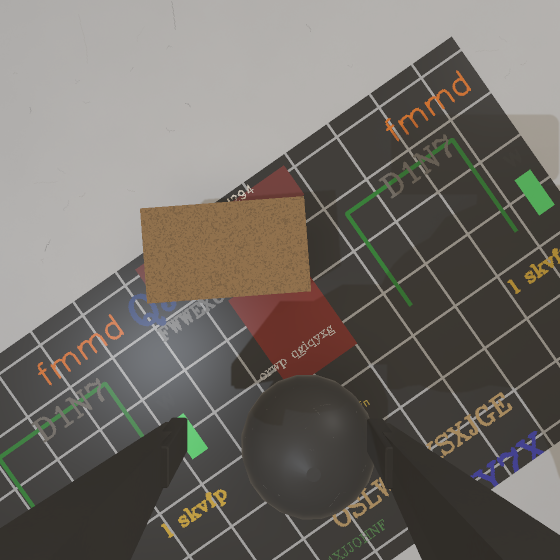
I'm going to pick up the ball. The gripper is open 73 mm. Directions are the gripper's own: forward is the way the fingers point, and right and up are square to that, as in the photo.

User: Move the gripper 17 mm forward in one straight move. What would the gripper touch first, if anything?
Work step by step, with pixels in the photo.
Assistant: Path of the gripper's tip: [277, 434] to [277, 420]
Height above the table: 60 mm to 43 mm
After 8 mm, a finger hits the ball at [362, 443].
Answer: The ball

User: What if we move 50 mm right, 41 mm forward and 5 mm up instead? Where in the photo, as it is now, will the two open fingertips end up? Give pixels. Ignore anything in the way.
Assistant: [303, 394] and [446, 395]

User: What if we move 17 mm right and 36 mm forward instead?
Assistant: [238, 407] and [385, 407]

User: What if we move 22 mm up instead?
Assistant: [188, 380] and [366, 380]

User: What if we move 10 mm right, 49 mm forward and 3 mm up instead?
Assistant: [227, 393] and [365, 394]

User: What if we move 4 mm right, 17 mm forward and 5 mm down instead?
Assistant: [204, 430] and [366, 431]

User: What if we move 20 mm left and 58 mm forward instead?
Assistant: [174, 394] and [307, 394]
